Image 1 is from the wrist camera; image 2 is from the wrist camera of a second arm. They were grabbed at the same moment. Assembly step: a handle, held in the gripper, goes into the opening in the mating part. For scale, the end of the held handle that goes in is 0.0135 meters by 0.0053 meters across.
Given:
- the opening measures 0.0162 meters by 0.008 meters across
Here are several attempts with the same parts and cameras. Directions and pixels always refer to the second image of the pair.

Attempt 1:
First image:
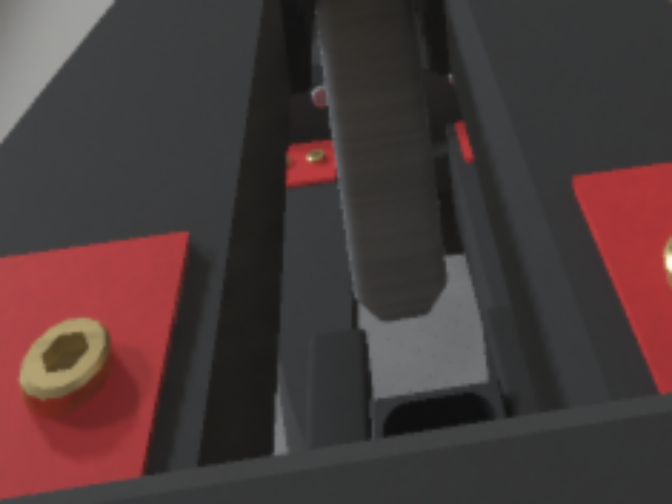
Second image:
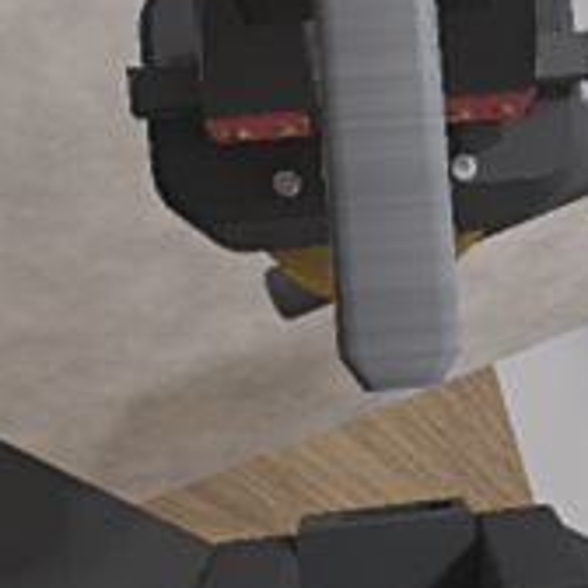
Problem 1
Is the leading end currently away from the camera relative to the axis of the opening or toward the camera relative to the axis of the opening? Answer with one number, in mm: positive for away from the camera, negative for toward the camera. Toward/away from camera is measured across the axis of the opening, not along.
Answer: -5.4
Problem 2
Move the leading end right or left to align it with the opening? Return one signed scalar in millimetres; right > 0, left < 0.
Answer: -3.4
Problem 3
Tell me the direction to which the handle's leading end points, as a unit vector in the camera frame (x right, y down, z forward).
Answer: [0.08, 0.99, -0.06]

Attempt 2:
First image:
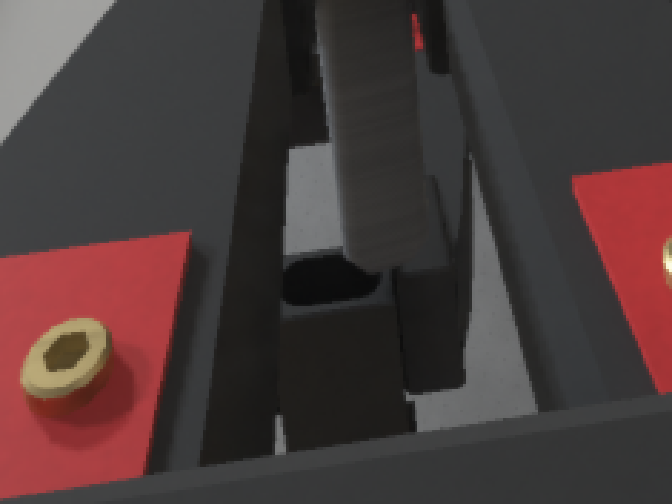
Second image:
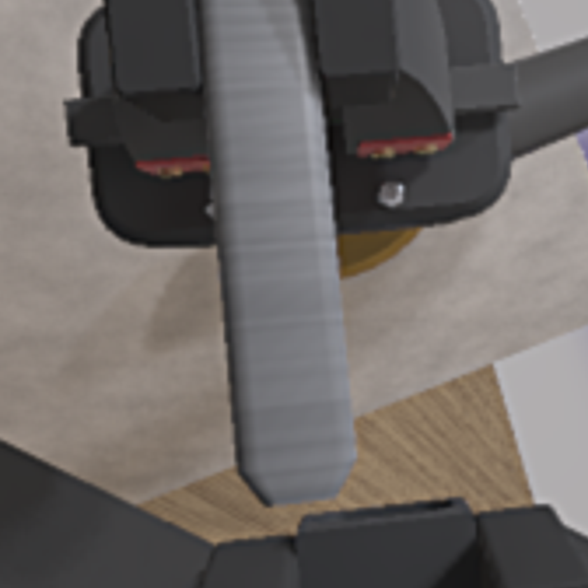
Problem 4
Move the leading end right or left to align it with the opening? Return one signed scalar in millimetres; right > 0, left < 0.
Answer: 9.1
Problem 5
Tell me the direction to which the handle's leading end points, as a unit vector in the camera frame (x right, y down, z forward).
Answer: [0.11, 0.99, -0.12]

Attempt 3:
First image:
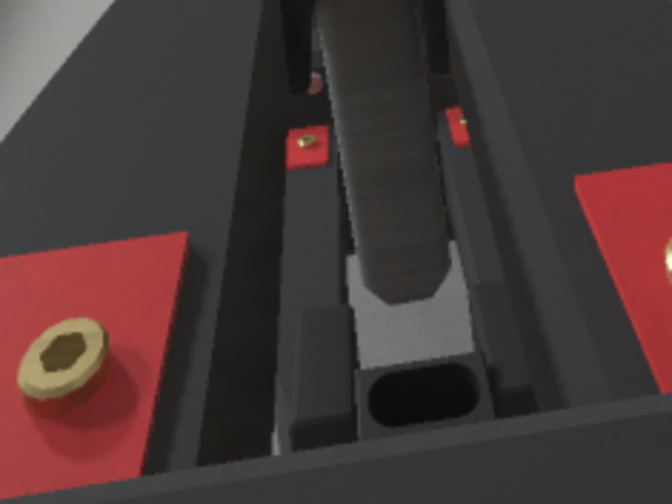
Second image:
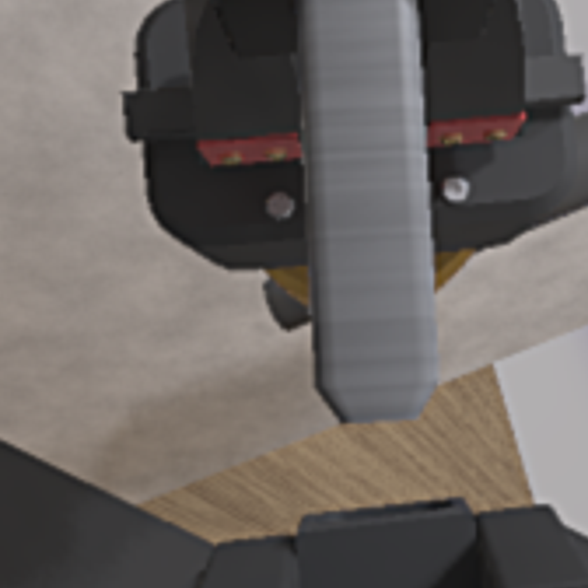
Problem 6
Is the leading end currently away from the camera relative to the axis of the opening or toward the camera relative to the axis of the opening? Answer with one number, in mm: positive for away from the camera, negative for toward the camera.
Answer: -6.1
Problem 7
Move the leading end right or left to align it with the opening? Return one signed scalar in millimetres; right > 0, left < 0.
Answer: -0.5
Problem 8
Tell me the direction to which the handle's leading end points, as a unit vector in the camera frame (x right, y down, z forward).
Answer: [0.06, 0.99, -0.12]

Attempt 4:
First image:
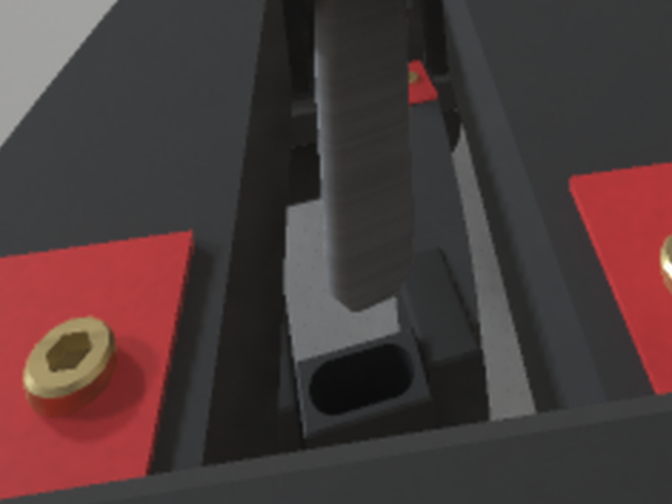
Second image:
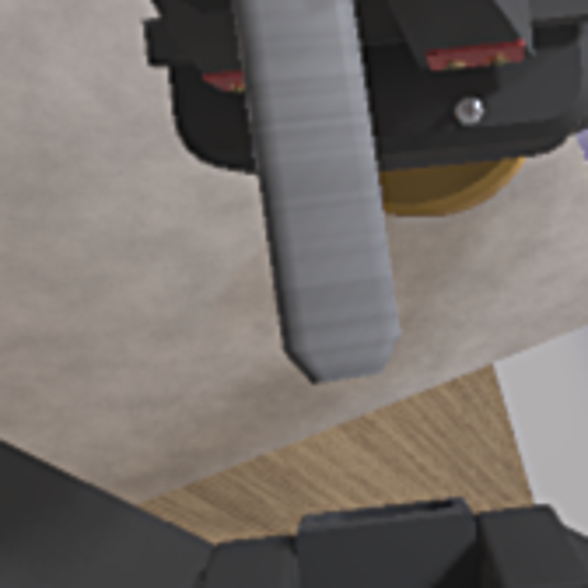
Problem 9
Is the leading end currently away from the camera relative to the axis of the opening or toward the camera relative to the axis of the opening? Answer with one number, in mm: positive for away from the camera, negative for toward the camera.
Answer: 0.3
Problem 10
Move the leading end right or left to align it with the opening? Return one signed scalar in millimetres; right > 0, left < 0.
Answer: 2.6
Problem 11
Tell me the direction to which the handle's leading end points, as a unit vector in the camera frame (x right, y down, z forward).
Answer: [0.14, 0.99, -0.01]
